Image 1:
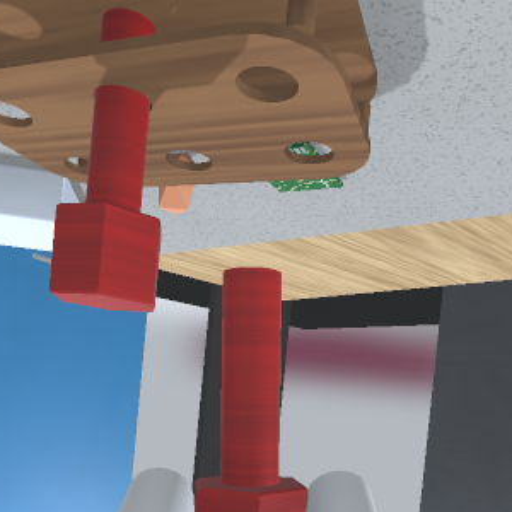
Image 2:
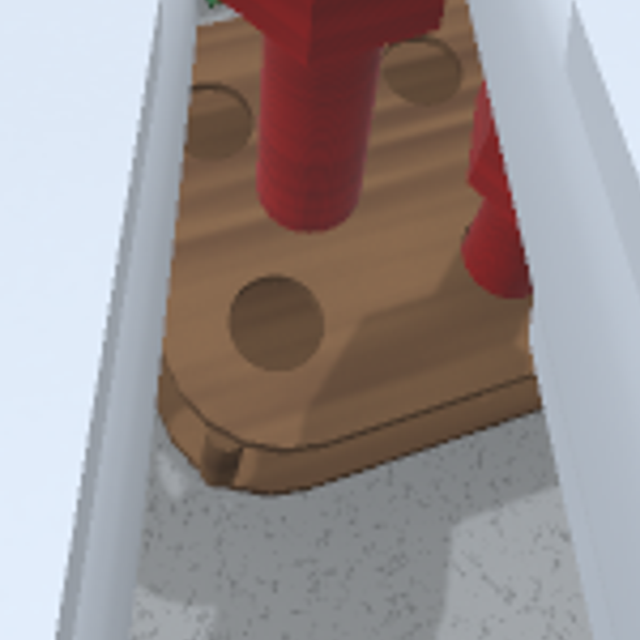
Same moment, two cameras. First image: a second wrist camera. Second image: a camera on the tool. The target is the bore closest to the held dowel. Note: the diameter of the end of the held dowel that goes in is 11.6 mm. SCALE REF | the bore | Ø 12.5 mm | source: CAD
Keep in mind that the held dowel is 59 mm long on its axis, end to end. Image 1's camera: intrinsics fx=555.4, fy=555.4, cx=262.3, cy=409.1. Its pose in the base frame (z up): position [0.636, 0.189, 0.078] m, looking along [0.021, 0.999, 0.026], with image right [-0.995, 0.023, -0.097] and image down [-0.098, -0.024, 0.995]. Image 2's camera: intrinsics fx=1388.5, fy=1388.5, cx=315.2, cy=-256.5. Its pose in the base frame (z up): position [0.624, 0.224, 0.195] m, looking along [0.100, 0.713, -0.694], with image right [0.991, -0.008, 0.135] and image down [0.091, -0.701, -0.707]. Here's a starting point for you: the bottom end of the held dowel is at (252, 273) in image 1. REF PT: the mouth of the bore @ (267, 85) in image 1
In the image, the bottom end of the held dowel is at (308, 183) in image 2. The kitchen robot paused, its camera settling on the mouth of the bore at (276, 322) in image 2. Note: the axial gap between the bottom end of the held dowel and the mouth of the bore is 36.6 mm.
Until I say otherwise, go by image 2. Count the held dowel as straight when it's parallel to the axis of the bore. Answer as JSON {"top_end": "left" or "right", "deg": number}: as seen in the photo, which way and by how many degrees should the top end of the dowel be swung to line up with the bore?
{"top_end": "right", "deg": 5}
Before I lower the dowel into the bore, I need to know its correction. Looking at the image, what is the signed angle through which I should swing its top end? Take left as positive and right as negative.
-5°
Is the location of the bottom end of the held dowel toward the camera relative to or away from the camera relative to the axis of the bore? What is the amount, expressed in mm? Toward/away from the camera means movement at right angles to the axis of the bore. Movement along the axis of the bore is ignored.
0 mm
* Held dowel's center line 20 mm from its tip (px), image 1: (251, 375)
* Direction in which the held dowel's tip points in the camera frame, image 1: [0.01, -1.00, -0.03]
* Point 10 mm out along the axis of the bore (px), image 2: (286, 288)
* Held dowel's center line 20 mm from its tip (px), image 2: (318, 84)
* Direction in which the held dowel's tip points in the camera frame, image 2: [-0.05, 0.71, 0.70]
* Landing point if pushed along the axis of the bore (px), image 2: (271, 322)
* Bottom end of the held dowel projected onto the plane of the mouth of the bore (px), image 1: (270, 85)
